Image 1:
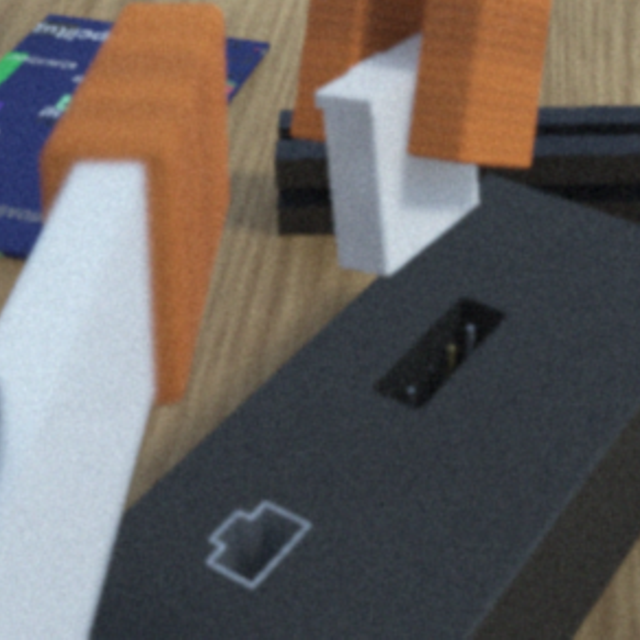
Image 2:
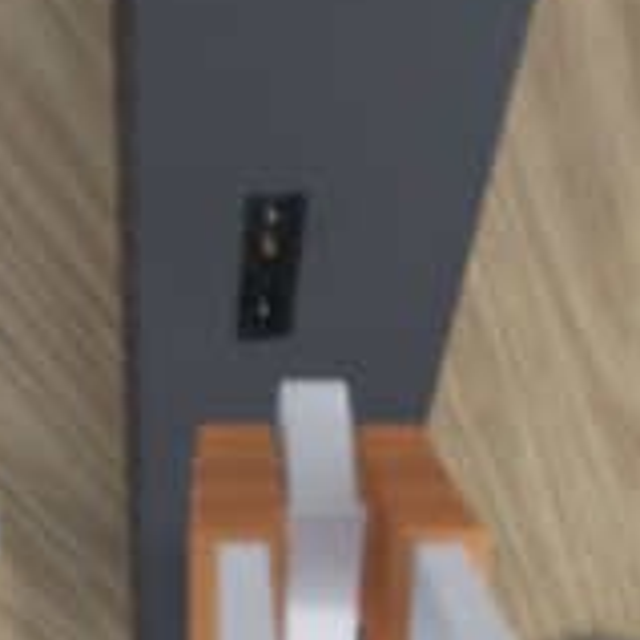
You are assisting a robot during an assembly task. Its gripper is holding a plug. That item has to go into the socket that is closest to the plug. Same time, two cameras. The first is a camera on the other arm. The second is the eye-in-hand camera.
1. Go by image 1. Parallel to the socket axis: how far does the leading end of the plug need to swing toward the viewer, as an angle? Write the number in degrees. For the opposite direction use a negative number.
-11
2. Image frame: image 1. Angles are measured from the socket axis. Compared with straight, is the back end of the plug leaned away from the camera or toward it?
Away from the camera
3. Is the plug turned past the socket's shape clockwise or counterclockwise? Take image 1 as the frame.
counterclockwise
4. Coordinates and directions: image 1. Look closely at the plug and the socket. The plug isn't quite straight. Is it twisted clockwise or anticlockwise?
anticlockwise
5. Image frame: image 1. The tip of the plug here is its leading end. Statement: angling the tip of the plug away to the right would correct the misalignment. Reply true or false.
false
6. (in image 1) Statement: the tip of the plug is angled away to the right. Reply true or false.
true
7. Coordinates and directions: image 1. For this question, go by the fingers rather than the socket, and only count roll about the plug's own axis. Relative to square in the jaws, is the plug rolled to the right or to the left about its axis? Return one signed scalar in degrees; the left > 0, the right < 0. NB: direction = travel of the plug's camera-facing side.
-1
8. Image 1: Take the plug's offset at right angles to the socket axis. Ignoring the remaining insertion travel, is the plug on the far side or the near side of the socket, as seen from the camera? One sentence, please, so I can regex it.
It is on the near side.
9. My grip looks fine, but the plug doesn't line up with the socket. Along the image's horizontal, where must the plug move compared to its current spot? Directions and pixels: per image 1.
To the right of it.
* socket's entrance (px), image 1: (441, 350)
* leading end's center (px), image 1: (411, 234)
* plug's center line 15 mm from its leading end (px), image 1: (403, 138)
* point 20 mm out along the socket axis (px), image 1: (442, 250)
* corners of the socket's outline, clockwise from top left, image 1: (461, 295), (509, 314), (419, 411), (369, 389)
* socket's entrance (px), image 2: (269, 271)
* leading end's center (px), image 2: (309, 458)
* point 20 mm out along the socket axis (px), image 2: (296, 361)
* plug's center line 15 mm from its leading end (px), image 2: (315, 533)
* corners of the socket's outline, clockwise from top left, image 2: (245, 195), (308, 192), (291, 338), (235, 342)
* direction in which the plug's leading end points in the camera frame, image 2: [-0.03, -0.65, 0.76]
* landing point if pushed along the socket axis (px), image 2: (269, 321)
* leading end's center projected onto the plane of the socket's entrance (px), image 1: (412, 387)
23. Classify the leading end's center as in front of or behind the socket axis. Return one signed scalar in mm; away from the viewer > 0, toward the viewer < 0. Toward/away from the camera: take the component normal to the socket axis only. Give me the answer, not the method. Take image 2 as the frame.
9.7
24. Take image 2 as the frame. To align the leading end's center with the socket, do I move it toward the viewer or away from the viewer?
toward
